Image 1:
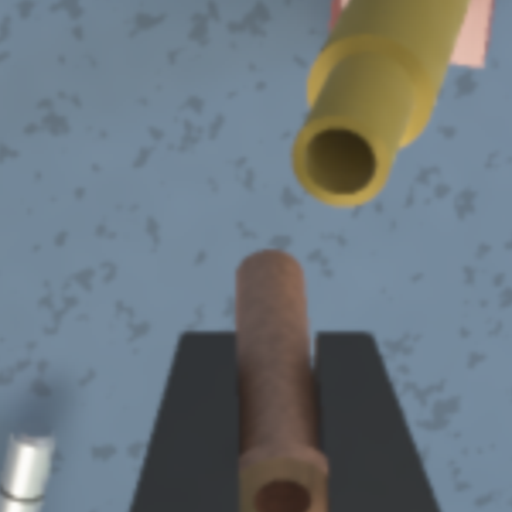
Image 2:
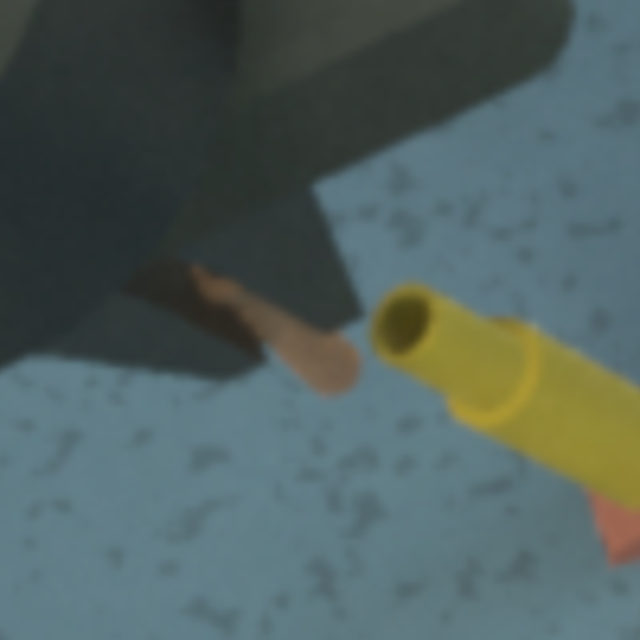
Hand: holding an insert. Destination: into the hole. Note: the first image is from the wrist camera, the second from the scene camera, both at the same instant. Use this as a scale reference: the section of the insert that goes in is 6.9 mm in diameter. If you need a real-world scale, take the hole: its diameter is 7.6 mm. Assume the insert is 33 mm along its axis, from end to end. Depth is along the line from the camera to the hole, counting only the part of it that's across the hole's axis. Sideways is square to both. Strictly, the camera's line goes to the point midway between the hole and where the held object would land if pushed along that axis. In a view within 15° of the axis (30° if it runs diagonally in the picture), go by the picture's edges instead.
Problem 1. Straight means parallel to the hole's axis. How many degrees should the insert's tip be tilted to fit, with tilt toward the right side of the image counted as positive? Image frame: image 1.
15.3°
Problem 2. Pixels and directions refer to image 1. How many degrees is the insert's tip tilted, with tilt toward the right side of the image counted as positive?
-15.3°
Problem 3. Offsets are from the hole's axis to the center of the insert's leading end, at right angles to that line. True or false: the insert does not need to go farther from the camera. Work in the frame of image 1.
True
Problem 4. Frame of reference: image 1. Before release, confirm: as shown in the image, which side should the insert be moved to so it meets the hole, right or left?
Right
